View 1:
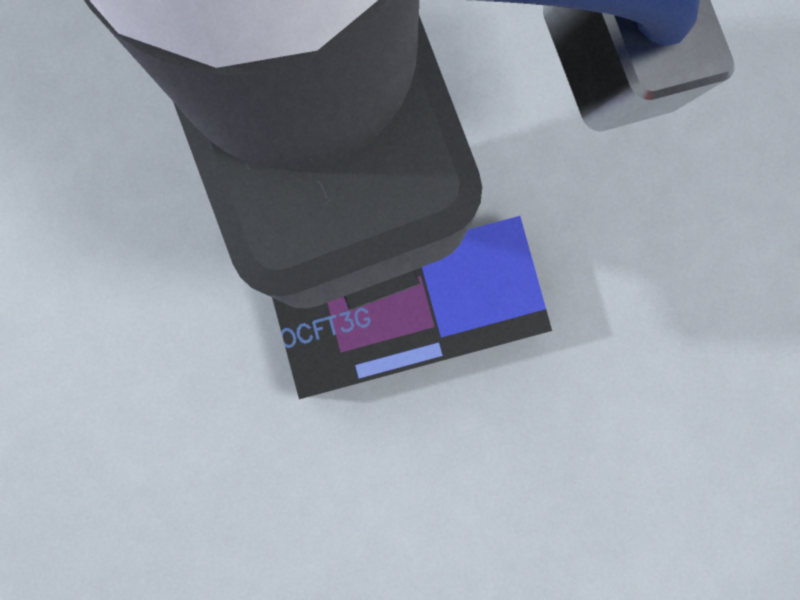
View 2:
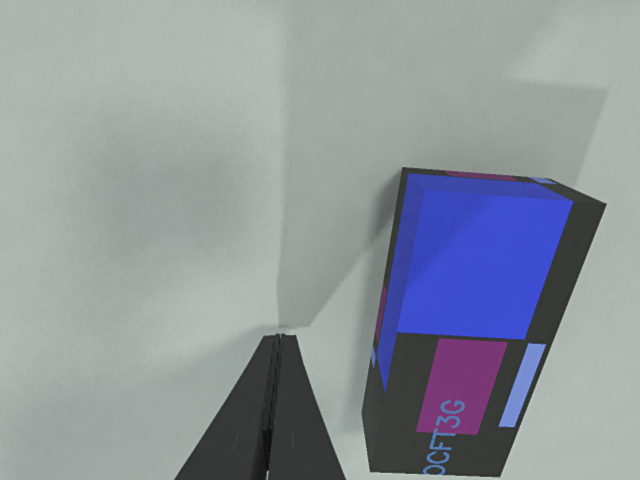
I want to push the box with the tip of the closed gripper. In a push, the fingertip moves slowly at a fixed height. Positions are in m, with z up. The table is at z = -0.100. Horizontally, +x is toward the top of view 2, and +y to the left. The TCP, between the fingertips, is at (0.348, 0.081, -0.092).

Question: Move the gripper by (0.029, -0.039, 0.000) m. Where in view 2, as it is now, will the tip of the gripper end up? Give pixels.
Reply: (435, 254)

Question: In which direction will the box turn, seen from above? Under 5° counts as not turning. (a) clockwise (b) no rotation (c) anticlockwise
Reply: a

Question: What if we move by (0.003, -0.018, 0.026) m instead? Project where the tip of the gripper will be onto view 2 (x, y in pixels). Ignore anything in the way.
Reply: (356, 418)

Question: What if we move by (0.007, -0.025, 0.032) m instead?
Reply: (398, 427)
